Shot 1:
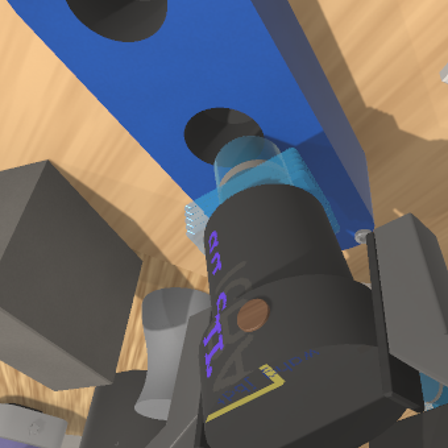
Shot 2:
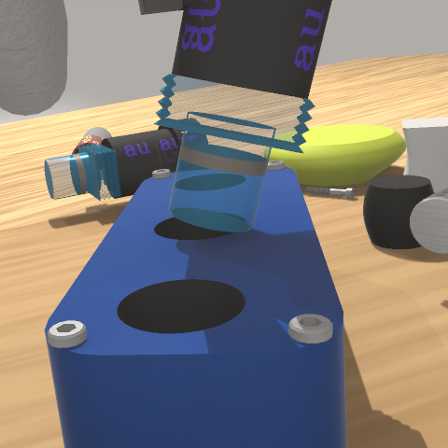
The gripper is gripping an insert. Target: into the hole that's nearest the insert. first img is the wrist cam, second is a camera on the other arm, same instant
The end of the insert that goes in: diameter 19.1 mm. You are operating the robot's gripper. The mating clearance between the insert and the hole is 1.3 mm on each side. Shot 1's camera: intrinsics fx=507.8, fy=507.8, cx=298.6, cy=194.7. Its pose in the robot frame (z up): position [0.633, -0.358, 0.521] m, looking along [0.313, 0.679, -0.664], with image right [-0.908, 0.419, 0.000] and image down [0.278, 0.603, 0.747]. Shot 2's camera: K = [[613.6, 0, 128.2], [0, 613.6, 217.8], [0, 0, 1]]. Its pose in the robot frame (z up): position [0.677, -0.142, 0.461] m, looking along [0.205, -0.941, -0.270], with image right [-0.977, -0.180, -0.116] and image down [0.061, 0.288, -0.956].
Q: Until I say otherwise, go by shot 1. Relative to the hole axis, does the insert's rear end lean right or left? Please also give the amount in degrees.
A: 10.7° right
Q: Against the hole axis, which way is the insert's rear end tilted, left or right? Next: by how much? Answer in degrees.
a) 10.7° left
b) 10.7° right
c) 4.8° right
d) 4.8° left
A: b
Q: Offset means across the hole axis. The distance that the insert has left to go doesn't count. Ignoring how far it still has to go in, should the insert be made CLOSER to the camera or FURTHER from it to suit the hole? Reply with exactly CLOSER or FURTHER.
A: CLOSER
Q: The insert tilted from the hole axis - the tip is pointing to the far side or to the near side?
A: Far side
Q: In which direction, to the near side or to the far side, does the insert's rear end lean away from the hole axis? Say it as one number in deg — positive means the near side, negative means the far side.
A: 12.8
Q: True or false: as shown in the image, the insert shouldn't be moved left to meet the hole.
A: False
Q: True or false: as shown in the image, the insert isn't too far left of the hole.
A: True
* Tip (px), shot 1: (248, 164)
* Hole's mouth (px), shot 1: (224, 139)
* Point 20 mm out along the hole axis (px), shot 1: (216, 194)
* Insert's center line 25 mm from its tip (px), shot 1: (263, 222)
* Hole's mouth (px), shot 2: (199, 225)
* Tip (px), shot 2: (210, 219)
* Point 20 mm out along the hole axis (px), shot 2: (191, 142)
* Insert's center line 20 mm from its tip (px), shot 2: (229, 130)
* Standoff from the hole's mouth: 3.7 mm
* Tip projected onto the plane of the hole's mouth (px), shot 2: (211, 235)
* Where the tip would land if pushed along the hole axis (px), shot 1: (249, 155)
